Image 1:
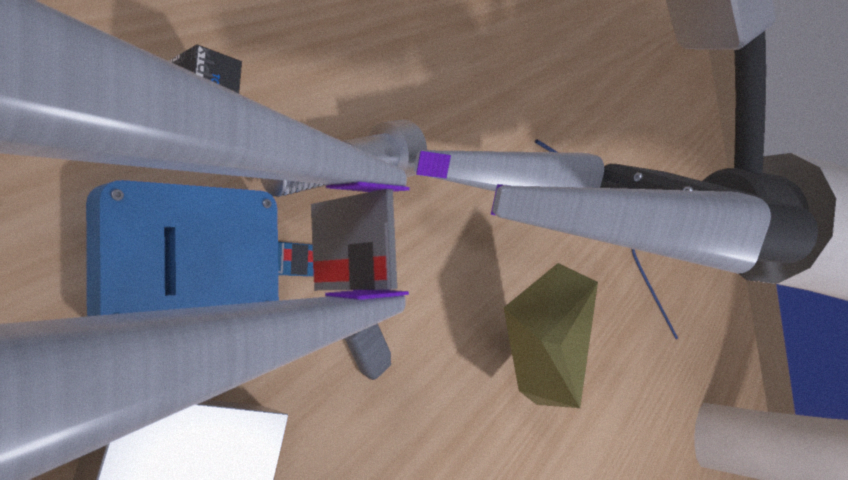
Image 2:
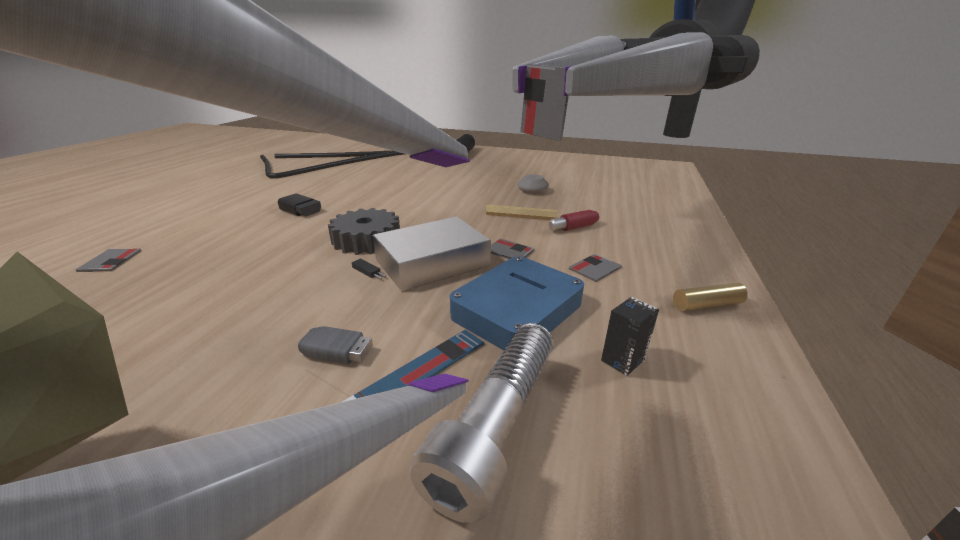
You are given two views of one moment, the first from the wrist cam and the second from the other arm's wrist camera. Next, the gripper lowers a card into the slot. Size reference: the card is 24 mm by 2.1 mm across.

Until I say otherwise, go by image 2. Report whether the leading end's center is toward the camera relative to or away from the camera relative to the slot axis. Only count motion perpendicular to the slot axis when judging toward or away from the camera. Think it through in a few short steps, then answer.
Image 2: leading end at (540, 136), slot at (527, 280)
Image 1: leading end at (315, 247), slot at (170, 261)
Let g be the gap along the axis, d the offset away from image 2's camera, and s the offset to the right in image 2
s ≈ 0.9 mm
In image 2 it looks 73.4 mm out along the axis: 0.86 g + 0.52 d = 73.4
In image 1 it looks 36.7 mm out along the axis: 0.39 g - 0.77 d - 0.51 s = 36.7
Solving: g = 87.7 mm, d = -3.9 mm
Answer: toward
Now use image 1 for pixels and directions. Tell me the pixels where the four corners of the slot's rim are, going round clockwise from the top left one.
(164, 226), (175, 226), (176, 295), (164, 295)
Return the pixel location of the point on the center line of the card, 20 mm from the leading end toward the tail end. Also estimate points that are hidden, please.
(360, 242)
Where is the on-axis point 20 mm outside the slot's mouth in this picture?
(193, 260)
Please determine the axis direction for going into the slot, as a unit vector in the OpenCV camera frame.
[-0.73, 0.03, 0.68]
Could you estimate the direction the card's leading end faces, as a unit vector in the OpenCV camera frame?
[-0.71, 0.07, 0.70]
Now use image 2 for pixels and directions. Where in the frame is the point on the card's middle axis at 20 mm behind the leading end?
(545, 93)
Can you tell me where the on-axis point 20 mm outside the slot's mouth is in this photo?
(529, 252)
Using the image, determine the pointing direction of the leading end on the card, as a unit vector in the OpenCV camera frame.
[-0.06, 0.86, 0.50]
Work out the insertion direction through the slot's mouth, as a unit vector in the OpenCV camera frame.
[-0.01, 0.87, 0.50]
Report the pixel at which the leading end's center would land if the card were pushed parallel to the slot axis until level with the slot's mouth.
(528, 284)
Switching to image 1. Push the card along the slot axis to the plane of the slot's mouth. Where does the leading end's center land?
(177, 253)
